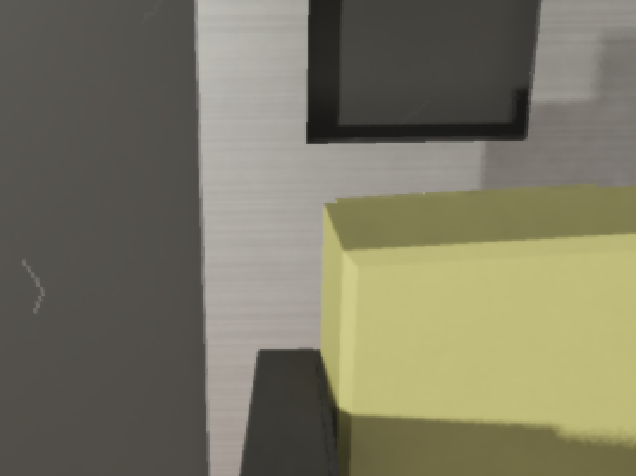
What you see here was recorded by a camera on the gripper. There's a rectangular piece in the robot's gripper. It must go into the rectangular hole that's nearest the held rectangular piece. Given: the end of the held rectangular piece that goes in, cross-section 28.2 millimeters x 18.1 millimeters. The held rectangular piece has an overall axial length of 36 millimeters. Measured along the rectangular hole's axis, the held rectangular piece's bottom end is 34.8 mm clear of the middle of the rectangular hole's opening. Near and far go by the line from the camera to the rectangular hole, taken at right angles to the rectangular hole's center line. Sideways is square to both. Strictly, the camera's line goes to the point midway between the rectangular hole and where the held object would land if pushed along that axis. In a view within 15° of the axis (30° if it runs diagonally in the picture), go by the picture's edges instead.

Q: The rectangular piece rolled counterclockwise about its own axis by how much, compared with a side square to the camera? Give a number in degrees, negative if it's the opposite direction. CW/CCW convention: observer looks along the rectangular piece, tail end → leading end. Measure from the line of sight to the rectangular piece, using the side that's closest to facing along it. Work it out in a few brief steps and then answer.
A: Across its leading end, its midline runs from [332, 275] to [584, 259]
Square to the camera, that would run from [347, 330] to [575, 201]
So it's rolled about 30° clockwise
Final answer: -30

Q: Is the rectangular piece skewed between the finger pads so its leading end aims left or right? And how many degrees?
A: left, 5°

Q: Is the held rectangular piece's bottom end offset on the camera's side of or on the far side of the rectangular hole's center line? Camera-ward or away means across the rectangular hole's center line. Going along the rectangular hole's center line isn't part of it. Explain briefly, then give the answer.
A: Leading end at [459, 267], rectangular hole at [420, 72]
Gap along the axis ≈ 34.8 mm
Pushed straight in, it lands at [419, 148]
Its miss has a component of 69.9 px away from the camera
Scale that way ≈ 7.27 px/mm
Offset = 69.9 / 7.27 = 9.6 mm
Final answer: far side

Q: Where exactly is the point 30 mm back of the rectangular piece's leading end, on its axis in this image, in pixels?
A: [540, 410]

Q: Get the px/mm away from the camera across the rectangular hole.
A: 7.5

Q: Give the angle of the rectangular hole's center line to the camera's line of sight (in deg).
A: 20°
